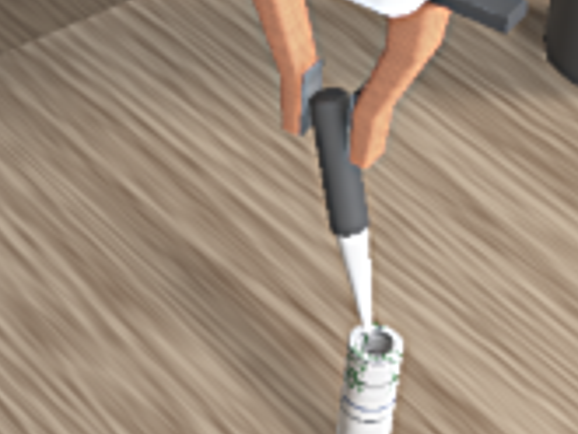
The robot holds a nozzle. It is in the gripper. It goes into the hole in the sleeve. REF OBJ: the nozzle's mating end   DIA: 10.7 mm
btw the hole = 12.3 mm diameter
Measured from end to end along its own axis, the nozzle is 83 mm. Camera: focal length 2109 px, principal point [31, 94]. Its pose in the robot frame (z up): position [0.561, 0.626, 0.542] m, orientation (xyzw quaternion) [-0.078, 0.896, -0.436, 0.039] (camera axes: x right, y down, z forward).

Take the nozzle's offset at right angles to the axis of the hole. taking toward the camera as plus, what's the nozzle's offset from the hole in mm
+6.9 mm

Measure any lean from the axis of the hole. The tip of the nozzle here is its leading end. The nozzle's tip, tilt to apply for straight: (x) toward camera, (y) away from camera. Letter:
y

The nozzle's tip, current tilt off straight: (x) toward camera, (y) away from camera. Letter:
x

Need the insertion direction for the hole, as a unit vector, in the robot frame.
[0.00, 0.00, -1.00]

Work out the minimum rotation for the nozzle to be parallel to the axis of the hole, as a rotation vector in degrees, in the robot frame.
[-15, -15, 0]

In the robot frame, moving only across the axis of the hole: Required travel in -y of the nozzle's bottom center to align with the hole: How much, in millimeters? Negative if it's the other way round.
6.7
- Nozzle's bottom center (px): [367, 331]
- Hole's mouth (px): [375, 341]
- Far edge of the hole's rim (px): [377, 329]
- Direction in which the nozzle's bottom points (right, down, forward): [0.20, 0.91, 0.35]
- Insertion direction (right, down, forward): [0.00, 0.79, 0.62]
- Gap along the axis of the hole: 10.6 mm
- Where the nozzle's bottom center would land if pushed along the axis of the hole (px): [364, 355]
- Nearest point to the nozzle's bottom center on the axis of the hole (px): [378, 318]
